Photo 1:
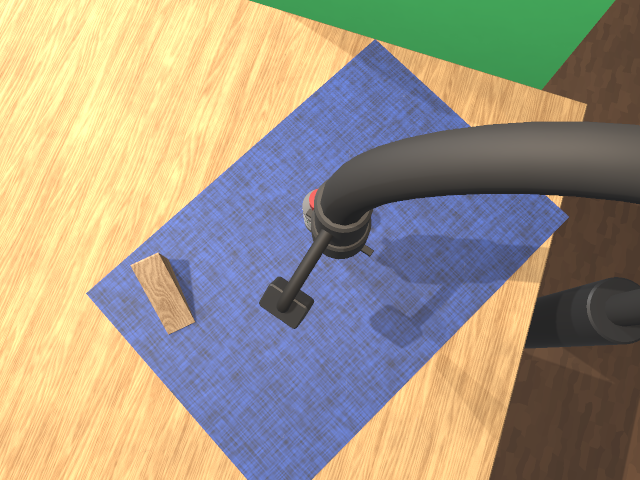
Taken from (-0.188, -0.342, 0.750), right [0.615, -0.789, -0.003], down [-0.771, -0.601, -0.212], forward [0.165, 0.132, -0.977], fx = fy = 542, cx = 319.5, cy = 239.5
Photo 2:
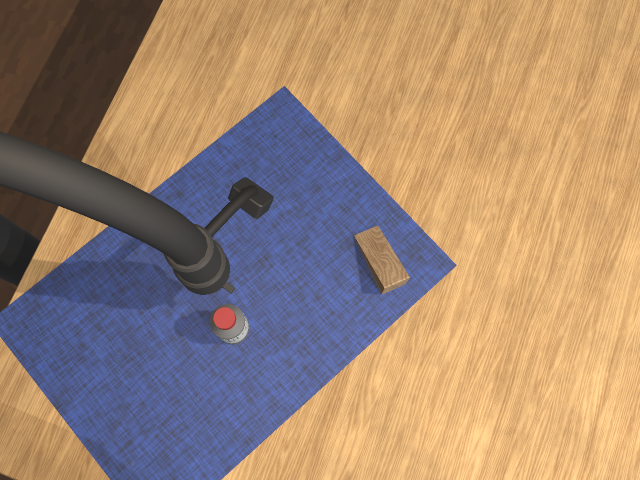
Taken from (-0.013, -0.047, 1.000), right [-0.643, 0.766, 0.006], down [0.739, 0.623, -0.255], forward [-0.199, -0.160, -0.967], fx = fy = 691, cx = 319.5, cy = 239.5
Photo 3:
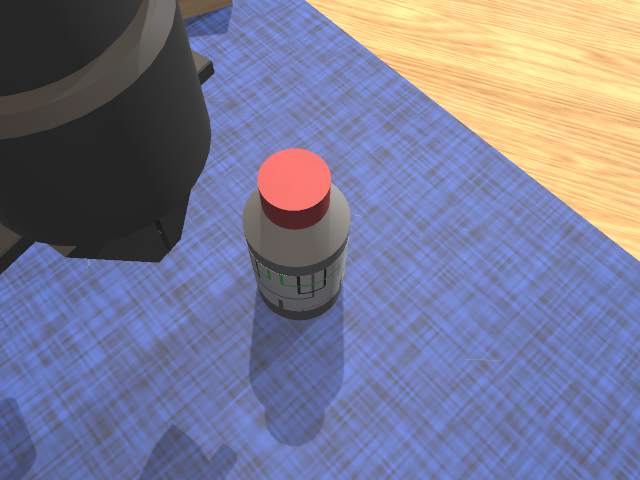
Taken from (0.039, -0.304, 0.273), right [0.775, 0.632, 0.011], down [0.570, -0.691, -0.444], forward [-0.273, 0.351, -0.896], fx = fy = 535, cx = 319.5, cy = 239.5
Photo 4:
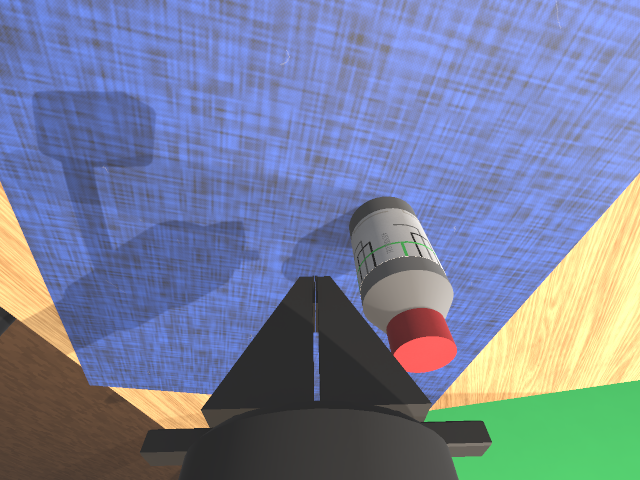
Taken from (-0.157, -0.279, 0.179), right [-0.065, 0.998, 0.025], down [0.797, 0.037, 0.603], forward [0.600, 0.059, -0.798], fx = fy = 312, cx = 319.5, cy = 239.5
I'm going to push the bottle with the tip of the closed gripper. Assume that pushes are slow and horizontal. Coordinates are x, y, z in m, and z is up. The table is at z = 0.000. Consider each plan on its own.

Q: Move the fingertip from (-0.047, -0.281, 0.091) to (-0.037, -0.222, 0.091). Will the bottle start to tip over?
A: Yes.

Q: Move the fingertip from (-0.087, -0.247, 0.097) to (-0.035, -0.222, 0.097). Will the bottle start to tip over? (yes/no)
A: yes
